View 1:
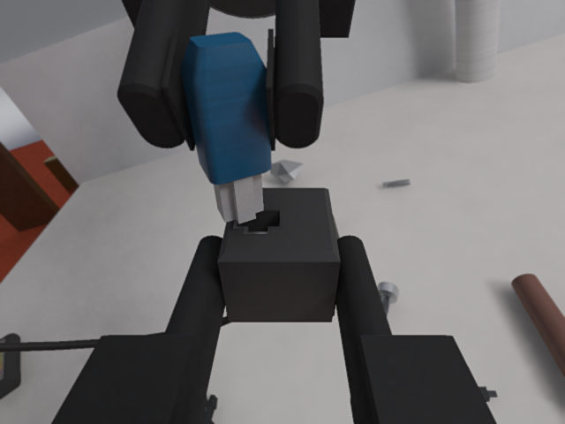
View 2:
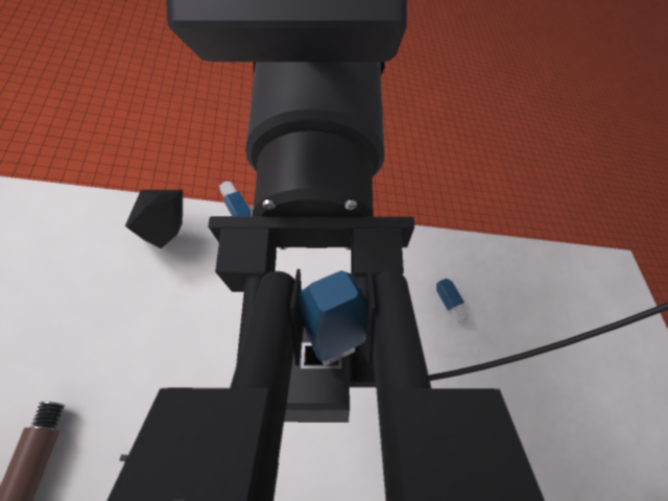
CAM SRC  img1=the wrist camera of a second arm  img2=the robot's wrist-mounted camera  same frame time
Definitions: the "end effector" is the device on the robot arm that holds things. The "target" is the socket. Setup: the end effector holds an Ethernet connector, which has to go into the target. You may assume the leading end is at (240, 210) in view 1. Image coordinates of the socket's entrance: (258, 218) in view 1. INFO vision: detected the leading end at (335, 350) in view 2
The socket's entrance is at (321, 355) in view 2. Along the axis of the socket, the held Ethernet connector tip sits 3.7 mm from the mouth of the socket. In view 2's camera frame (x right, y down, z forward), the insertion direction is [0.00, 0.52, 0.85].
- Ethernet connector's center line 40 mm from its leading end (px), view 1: (223, 66)
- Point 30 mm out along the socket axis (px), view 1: (252, 122)
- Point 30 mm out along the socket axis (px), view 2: (317, 325)
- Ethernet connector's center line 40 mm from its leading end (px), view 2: (333, 299)
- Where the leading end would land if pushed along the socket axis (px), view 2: (335, 353)
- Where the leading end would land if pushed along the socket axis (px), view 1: (241, 219)

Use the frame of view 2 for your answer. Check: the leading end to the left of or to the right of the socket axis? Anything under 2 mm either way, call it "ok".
Right

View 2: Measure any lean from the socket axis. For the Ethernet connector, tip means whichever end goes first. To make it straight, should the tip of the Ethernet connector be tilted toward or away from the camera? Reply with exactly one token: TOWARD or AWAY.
AWAY

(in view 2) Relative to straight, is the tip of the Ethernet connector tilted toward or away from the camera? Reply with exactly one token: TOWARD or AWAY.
TOWARD

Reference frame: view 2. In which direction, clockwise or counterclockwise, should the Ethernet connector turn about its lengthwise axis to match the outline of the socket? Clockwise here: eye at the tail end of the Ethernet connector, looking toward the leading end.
Clockwise

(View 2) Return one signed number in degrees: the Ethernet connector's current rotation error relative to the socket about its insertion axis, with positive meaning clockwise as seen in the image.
-27

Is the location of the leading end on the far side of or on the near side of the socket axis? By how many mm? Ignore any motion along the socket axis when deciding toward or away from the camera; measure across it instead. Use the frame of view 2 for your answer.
0 mm
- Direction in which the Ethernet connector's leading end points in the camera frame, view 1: [0.00, 0.76, 0.65]

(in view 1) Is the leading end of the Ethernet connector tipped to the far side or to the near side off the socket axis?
Far side
